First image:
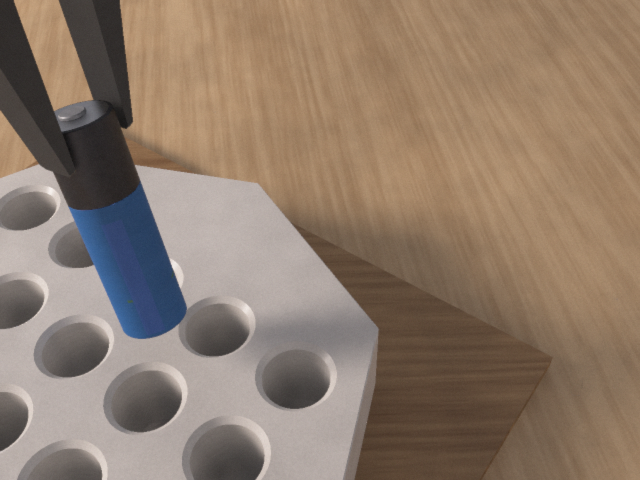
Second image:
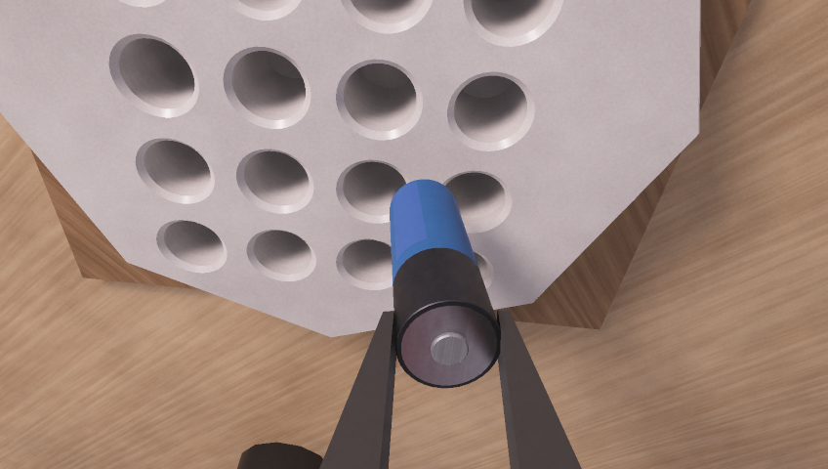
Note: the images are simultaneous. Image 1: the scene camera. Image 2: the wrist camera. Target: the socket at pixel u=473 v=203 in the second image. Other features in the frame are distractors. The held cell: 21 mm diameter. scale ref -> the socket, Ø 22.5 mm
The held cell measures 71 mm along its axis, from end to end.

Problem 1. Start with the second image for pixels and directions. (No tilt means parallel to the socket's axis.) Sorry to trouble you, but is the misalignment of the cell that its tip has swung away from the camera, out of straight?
Yes

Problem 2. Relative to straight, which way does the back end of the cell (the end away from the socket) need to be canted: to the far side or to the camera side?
Far side

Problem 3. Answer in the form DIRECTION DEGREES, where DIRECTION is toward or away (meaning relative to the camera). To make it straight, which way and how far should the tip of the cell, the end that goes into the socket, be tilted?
toward 14.5

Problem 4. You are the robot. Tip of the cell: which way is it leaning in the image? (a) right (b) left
b

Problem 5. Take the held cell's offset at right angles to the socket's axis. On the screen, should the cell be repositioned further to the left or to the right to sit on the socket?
It should be repositioned further to the right.

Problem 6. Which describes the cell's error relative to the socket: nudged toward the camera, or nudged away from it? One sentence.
It's nudged toward the camera.

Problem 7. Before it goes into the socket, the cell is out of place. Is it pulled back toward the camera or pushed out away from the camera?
Pulled back
